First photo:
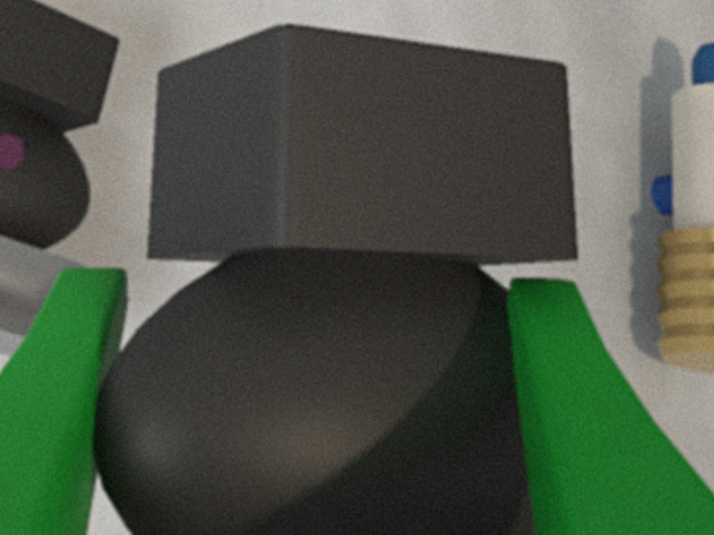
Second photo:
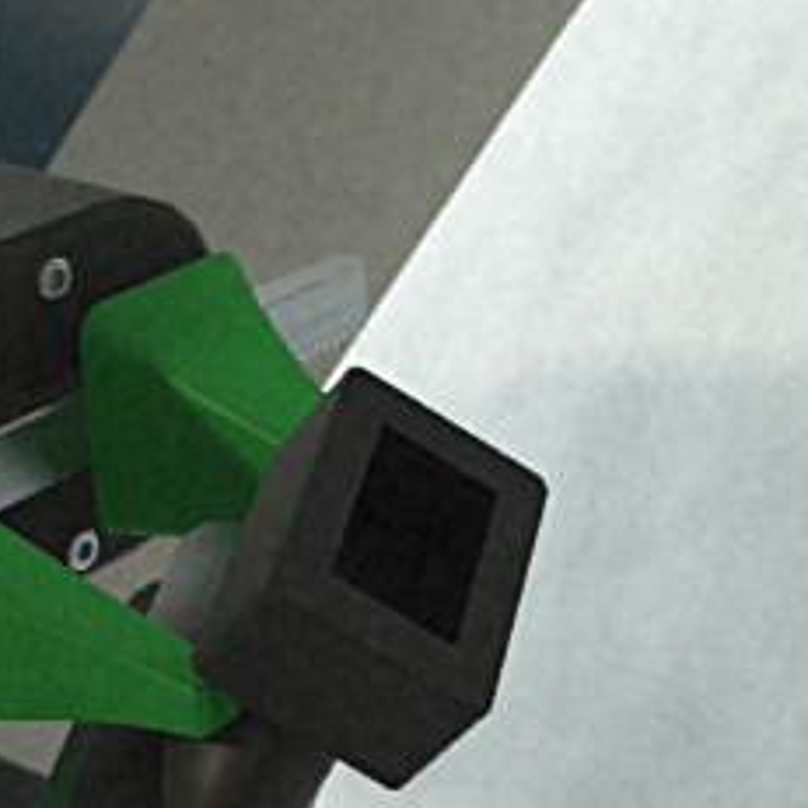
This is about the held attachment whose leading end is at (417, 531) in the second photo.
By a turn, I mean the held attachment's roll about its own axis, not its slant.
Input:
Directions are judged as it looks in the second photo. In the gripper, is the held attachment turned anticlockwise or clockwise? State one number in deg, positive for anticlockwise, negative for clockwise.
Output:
31

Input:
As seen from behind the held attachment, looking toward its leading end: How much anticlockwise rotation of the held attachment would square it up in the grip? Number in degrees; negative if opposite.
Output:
31
